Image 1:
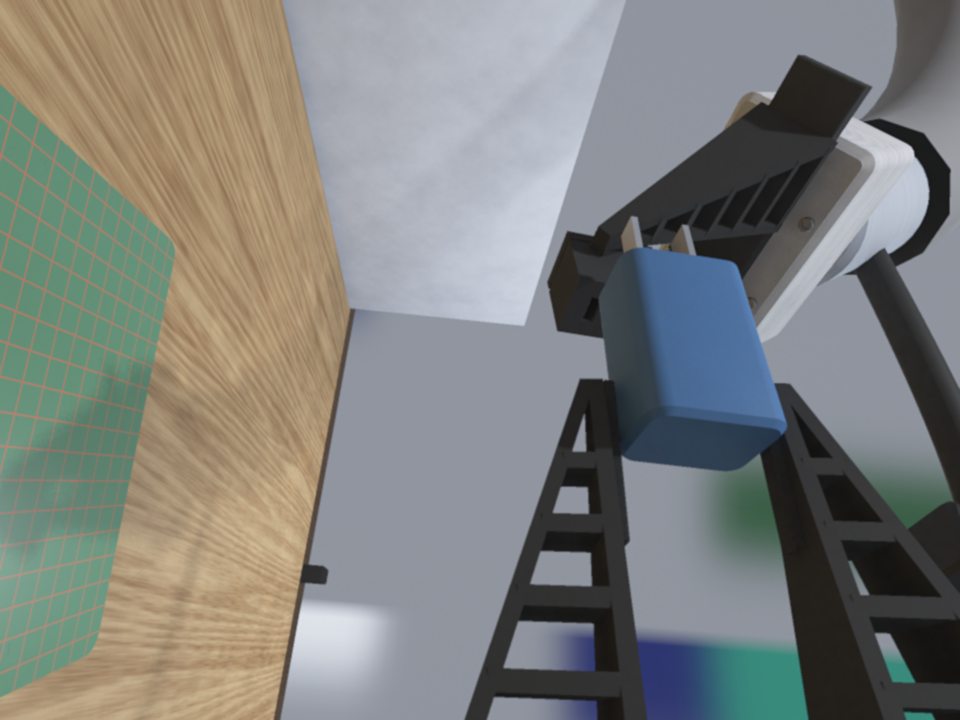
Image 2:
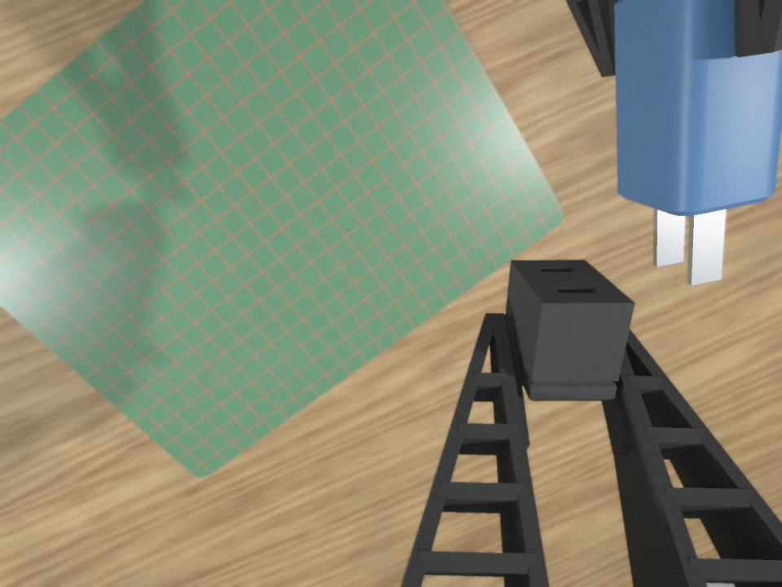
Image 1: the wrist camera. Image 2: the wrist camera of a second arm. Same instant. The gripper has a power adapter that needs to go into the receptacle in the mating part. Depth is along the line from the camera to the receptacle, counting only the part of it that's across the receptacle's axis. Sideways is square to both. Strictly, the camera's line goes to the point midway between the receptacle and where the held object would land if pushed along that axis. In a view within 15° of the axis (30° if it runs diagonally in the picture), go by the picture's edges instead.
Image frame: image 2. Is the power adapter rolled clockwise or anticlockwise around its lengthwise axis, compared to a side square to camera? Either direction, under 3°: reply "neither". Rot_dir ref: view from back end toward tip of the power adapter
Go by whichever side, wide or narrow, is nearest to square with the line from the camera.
Anticlockwise
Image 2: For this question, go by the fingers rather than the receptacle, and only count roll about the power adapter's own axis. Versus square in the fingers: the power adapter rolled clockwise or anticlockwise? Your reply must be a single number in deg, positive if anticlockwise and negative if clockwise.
-10
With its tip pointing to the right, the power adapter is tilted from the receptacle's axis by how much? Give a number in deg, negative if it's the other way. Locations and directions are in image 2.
10
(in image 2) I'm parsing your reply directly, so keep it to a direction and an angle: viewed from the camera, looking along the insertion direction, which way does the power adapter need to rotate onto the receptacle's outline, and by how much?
clockwise 3°
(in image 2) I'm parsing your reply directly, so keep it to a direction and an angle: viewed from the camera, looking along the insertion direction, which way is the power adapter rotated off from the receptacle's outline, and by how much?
counterclockwise 3°
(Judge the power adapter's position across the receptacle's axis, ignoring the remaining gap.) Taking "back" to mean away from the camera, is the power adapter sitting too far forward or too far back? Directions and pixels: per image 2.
too far back
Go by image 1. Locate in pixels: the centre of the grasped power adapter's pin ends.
(654, 229)
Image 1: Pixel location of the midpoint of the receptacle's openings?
(613, 313)
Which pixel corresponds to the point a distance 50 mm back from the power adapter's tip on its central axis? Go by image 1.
(691, 407)
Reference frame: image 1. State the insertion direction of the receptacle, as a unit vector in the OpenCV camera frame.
[-0.03, -0.69, 0.72]
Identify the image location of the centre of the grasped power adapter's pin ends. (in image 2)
(685, 273)
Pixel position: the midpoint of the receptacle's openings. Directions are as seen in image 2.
(566, 279)
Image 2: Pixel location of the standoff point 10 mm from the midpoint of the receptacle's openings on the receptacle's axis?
(572, 235)
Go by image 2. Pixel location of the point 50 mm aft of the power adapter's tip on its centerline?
(693, 24)
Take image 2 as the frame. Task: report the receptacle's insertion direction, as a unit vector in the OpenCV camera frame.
[0.00, 0.92, 0.39]
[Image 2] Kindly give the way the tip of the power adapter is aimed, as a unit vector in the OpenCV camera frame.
[0.19, 0.91, 0.36]
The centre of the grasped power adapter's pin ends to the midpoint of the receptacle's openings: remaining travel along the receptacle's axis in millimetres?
0.8 mm
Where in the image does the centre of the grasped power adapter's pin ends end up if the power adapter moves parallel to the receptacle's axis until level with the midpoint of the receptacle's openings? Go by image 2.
(684, 277)
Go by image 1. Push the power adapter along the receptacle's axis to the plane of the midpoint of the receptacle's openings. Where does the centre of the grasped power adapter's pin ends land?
(653, 228)
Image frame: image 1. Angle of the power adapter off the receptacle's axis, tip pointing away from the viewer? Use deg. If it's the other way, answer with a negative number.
-7
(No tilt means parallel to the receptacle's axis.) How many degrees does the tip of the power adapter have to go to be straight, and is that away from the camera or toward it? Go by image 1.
7°, away from the camera
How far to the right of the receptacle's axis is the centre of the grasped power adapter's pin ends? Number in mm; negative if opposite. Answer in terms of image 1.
16.5
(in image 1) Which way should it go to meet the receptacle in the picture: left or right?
Left
